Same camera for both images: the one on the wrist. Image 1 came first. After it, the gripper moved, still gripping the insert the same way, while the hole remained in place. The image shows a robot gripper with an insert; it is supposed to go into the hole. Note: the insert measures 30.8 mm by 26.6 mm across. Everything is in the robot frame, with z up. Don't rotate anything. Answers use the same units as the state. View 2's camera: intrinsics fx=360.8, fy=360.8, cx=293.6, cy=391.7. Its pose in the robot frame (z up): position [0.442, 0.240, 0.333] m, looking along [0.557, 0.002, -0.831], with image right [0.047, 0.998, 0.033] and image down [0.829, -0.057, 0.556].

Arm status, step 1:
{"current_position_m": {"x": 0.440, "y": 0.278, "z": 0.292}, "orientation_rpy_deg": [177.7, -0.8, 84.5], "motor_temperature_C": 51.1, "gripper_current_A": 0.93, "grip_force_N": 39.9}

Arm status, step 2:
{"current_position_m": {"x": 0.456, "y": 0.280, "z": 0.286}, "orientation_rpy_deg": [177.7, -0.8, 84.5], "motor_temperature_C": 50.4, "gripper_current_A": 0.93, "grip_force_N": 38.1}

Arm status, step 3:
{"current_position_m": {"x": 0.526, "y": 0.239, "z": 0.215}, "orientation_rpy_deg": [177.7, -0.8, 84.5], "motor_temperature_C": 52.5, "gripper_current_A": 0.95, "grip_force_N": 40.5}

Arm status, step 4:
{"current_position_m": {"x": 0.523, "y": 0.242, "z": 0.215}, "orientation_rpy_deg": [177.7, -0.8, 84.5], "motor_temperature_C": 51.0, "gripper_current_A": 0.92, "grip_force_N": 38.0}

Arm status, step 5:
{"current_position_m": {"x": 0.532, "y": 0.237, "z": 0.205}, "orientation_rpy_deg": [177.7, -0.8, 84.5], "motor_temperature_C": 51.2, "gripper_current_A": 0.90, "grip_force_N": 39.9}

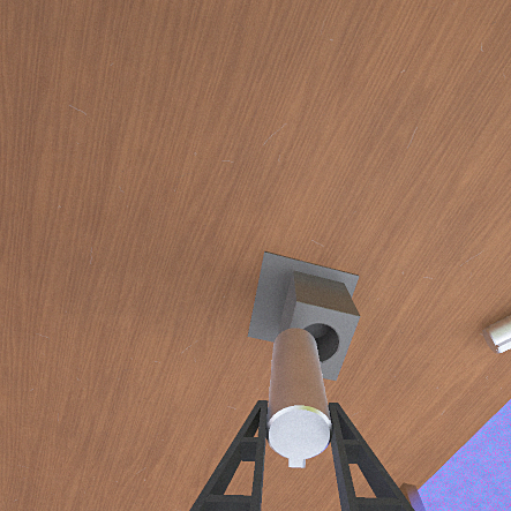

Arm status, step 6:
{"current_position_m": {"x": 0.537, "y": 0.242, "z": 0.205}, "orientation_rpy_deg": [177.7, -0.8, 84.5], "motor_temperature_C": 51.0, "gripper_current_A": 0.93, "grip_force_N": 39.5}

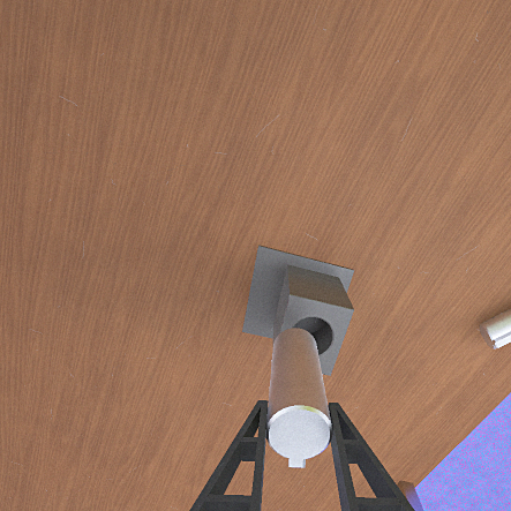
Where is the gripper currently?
{"x": 0.537, "y": 0.242, "z": 0.205}
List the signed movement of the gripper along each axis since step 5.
{"x": 0.005, "y": 0.005, "z": 0.000}
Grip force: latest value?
39.5 N
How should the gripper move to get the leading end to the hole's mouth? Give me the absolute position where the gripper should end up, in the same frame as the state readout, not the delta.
{"x": 0.547, "y": 0.254, "z": 0.171}
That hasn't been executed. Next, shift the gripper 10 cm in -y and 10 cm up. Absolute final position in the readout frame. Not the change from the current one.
{"x": 0.537, "y": 0.142, "z": 0.305}
